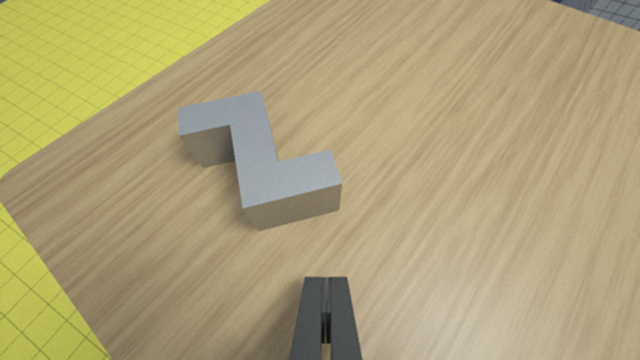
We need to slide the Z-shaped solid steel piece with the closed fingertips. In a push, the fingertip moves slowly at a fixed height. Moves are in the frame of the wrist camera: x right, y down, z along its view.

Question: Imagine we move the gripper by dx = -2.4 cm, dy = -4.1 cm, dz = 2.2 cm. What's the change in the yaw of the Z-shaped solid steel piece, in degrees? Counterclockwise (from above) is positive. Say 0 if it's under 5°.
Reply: 0
